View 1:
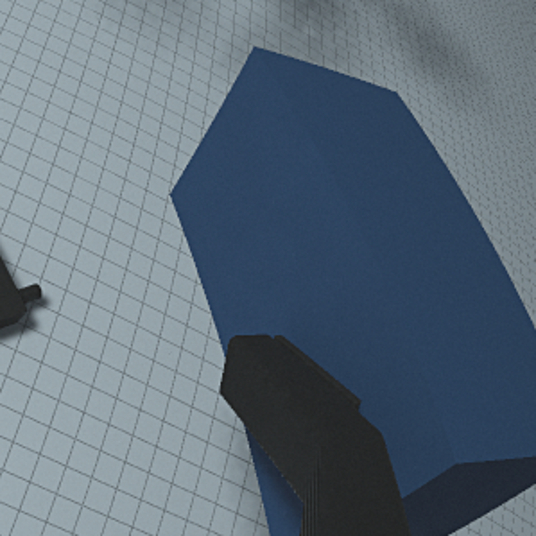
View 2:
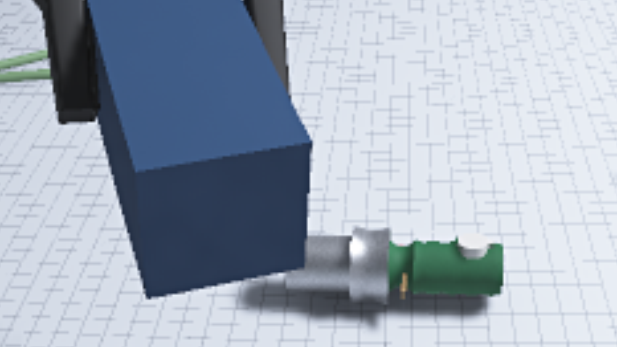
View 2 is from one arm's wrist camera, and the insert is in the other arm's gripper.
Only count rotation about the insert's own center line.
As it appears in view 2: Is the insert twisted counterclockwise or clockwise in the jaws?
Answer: counterclockwise
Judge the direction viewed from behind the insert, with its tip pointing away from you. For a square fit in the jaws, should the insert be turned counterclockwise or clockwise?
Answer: counterclockwise
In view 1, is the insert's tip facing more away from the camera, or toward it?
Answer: away
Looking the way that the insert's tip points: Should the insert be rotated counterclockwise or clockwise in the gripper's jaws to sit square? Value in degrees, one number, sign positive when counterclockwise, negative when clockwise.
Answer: 8
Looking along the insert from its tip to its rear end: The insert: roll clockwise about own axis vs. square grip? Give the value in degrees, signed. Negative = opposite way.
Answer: -8
